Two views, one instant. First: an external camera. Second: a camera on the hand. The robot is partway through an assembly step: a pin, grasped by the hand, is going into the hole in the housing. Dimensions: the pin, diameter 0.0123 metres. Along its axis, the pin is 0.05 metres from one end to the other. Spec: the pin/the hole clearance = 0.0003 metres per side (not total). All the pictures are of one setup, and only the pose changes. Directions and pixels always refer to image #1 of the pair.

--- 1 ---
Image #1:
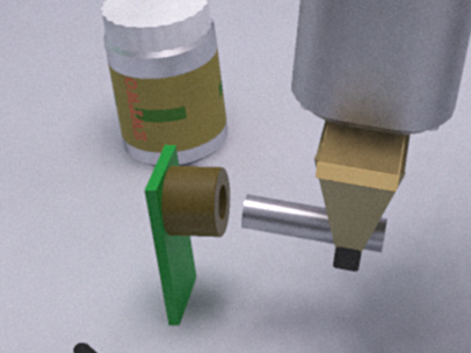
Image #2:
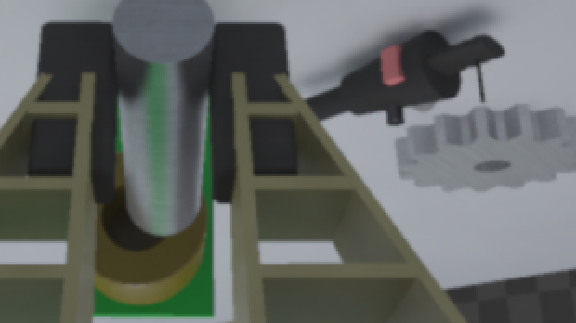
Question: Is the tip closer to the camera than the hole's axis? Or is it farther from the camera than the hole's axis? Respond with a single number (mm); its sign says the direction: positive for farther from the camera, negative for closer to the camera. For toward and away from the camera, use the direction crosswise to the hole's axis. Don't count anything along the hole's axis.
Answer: -3.8
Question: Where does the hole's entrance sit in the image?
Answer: (222, 202)

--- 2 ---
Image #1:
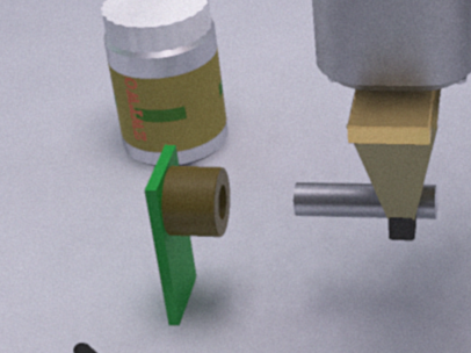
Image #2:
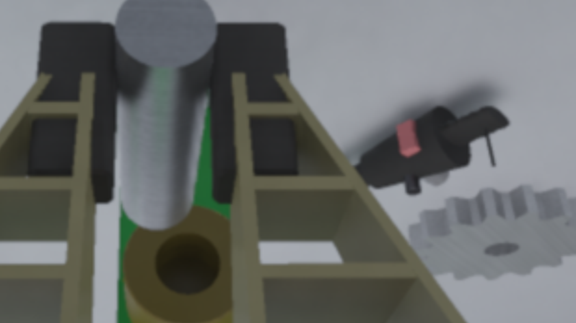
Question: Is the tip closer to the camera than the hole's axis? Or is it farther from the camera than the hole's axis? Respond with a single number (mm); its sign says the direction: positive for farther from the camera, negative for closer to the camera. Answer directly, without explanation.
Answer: +5.8
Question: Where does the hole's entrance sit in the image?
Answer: (222, 202)

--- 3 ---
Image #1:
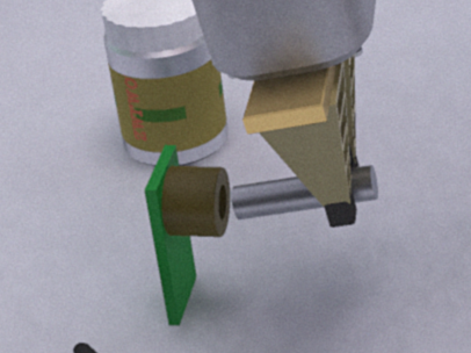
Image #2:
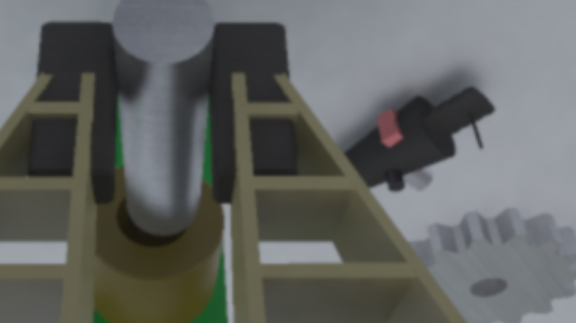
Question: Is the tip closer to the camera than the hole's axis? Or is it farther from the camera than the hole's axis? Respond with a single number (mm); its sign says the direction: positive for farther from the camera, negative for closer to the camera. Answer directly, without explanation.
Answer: -1.8
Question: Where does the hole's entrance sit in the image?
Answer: (222, 202)

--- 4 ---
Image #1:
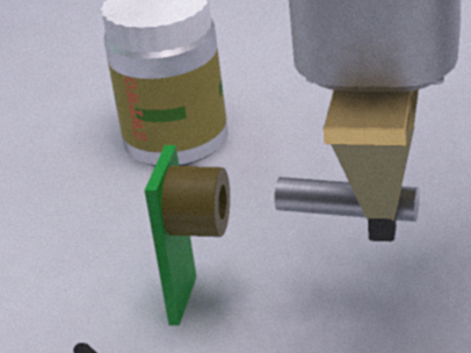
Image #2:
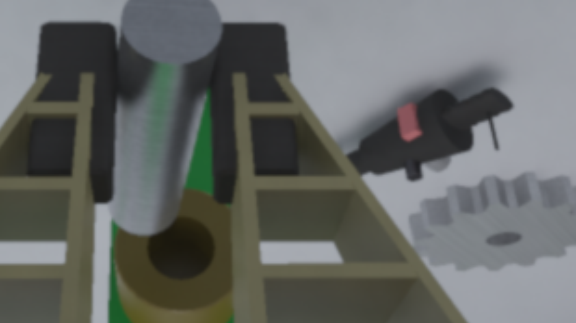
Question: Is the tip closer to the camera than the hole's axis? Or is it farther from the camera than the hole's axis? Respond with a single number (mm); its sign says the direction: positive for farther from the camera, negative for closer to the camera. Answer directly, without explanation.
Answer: +5.6
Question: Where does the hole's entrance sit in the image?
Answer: (222, 202)

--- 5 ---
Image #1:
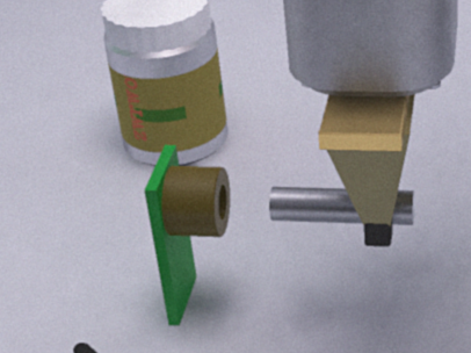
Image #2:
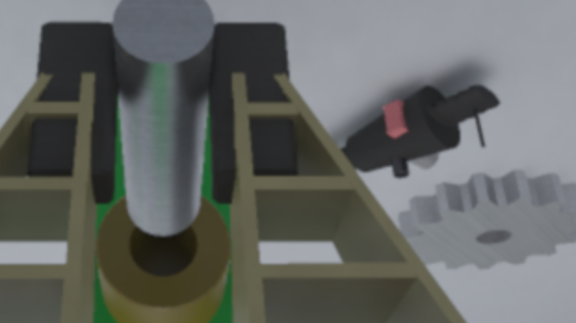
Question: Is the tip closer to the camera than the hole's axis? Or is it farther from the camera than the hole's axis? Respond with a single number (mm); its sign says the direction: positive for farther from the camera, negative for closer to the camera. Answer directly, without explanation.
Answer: 0.0
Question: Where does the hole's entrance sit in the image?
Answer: (222, 202)

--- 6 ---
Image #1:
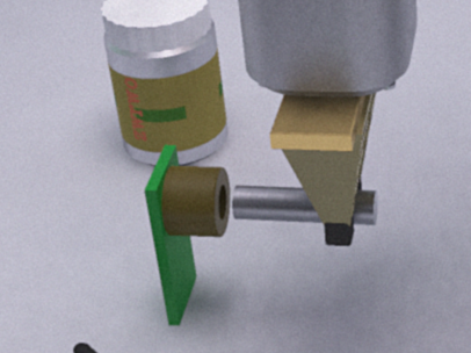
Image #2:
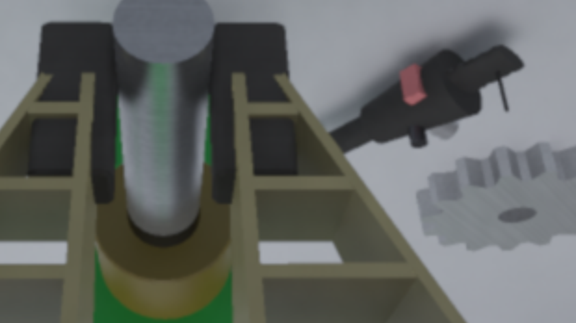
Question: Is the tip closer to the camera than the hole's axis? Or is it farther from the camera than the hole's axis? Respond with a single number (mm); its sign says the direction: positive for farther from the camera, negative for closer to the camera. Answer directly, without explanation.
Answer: -0.1
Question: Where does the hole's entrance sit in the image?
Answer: (222, 202)
